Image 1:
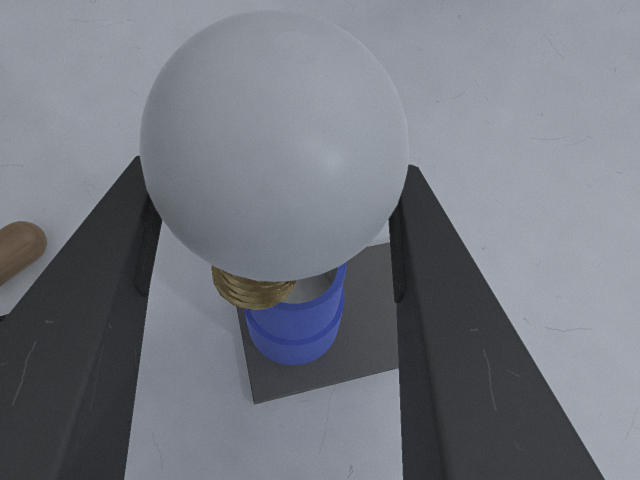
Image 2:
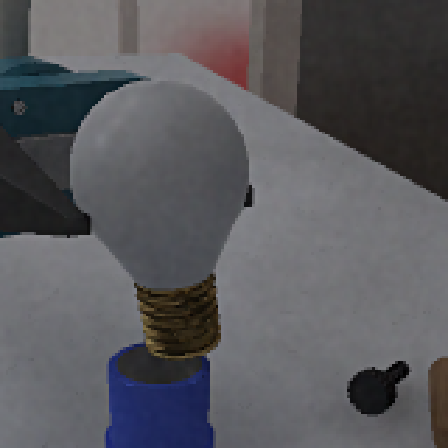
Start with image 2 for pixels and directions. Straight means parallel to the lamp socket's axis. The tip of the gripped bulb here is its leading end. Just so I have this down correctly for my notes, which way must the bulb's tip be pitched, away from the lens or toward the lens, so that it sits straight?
Toward
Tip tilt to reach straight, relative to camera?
4° toward the camera.
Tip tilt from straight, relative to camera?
4° away from the camera.
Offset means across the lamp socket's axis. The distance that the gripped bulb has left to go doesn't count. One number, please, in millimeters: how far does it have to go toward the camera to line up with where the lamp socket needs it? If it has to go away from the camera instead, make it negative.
+9.8 mm
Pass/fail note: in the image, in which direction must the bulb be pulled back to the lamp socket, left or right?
Left
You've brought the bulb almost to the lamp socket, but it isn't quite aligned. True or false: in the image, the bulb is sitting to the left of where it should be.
False
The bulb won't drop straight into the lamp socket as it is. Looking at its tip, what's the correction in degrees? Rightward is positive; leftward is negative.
-7°
